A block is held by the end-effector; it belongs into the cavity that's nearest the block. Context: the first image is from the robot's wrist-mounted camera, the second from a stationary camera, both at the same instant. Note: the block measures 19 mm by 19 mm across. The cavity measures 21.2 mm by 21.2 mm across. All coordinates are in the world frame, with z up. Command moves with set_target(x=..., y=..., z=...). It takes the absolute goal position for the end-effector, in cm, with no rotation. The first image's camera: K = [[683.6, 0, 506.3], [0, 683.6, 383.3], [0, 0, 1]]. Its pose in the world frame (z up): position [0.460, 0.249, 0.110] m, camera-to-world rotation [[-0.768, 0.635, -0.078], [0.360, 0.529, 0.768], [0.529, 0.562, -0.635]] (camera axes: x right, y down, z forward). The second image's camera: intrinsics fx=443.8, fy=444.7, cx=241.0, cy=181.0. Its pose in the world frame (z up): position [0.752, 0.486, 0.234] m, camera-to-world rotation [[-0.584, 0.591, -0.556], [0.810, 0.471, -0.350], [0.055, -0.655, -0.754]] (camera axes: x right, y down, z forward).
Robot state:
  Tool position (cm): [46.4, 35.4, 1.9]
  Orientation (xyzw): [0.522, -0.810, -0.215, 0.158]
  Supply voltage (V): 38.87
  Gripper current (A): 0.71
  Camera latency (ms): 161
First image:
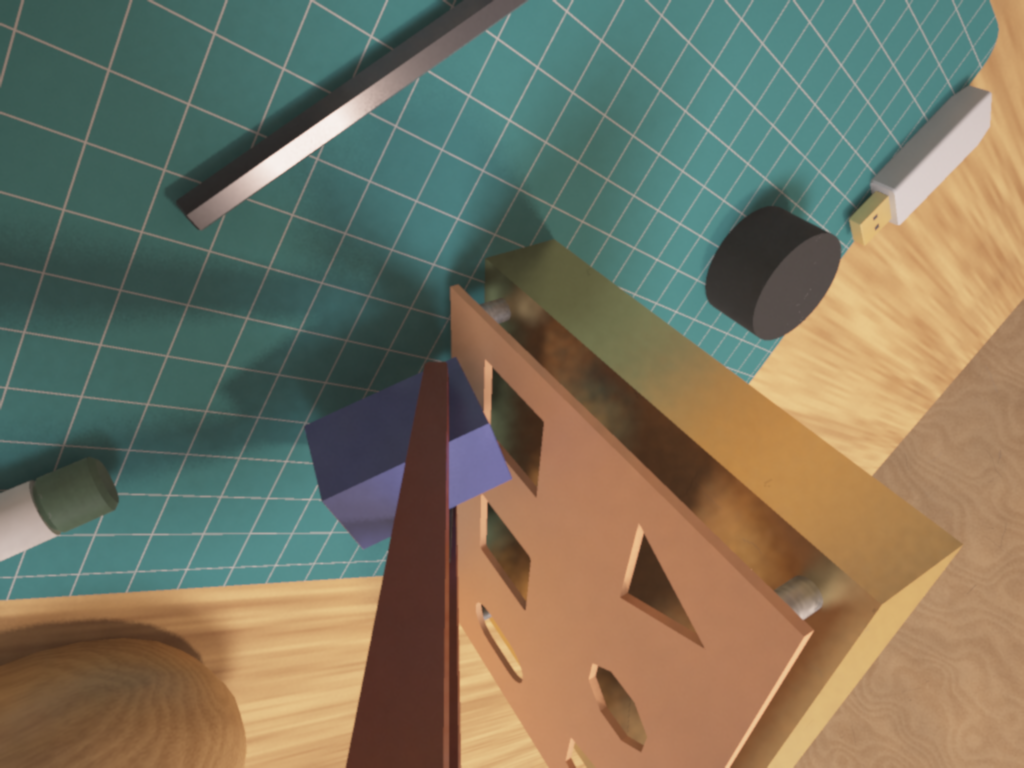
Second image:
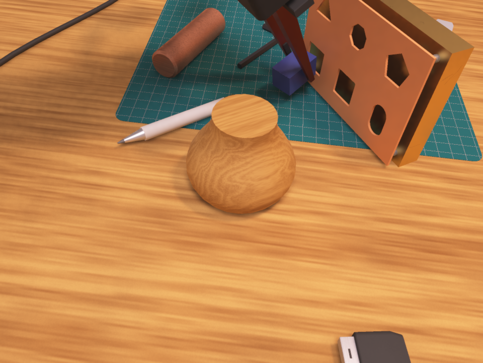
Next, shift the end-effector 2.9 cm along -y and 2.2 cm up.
set_target(x=46.4, y=32.5, z=4.1)
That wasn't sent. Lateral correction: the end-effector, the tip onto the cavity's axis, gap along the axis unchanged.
set_target(x=46.5, y=35.7, z=2.1)
